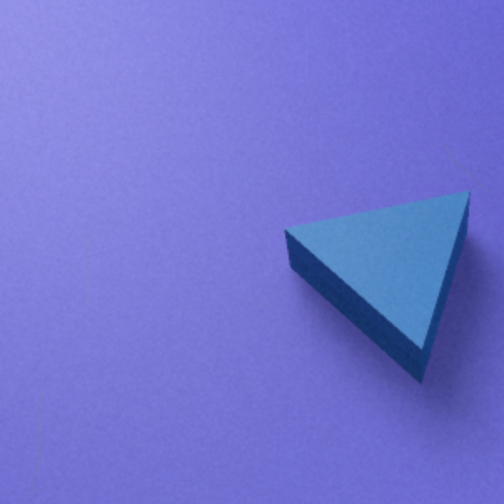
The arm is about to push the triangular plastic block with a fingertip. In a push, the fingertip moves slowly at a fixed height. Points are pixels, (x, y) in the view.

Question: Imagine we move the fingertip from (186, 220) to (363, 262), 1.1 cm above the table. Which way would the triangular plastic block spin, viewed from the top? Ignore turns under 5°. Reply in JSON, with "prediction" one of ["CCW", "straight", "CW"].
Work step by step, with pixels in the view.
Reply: In the view, it goes mostly right.
The center of mass is at (392, 273).
The push's line passes through the center of mass.
Pushing right, through the center of mass, slides it with almost no turn.
Answer: {"prediction": "straight"}
